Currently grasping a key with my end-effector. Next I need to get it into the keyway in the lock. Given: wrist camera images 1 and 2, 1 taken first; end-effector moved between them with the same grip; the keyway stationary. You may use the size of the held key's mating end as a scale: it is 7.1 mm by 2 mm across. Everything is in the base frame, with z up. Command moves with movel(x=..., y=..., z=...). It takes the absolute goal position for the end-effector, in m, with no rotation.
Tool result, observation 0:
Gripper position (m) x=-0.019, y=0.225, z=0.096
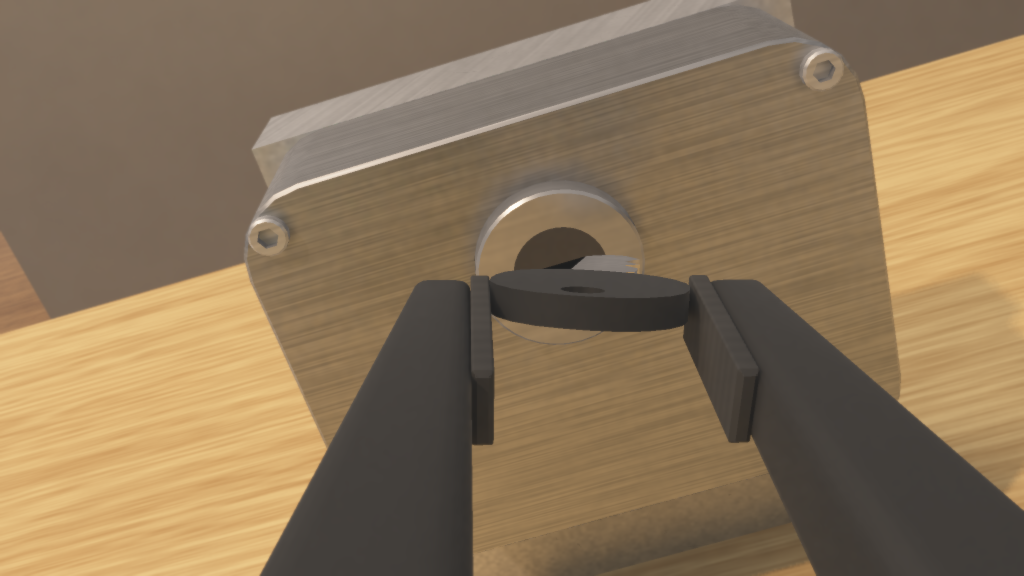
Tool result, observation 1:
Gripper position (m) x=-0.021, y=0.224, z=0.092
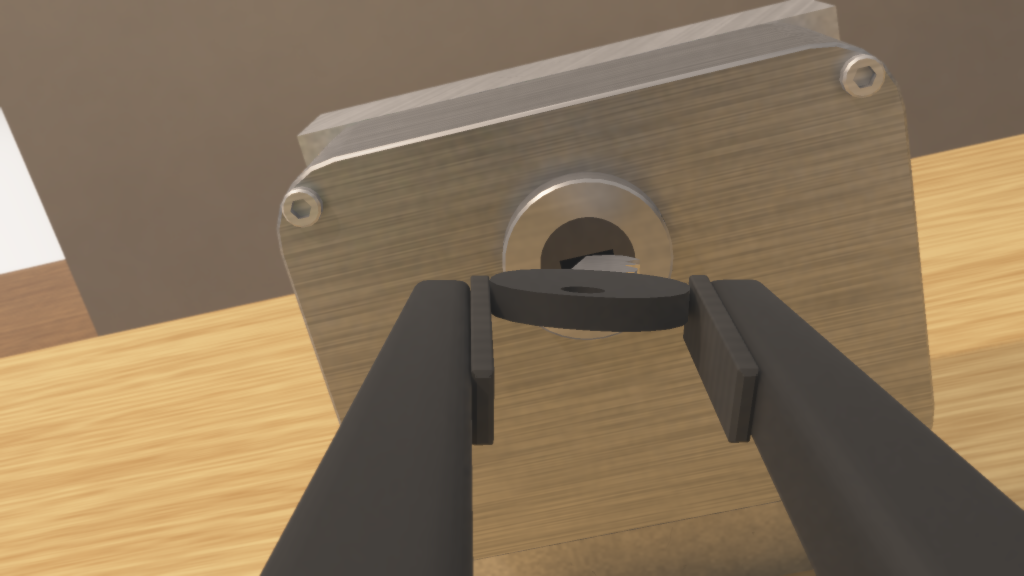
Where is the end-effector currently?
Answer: x=-0.021, y=0.224, z=0.092
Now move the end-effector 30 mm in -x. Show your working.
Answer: Now at x=-0.021, y=0.224, z=0.092
Move by x=-0.030, y=0.000, z=0.000
x: -0.021 - 0.030 = -0.051
y: 0.224 + 0.000 = 0.224
z: 0.092 + 0.000 = 0.092
=> movel(x=-0.051, y=0.224, z=0.092)
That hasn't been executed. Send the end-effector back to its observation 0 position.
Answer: movel(x=-0.019, y=0.225, z=0.096)
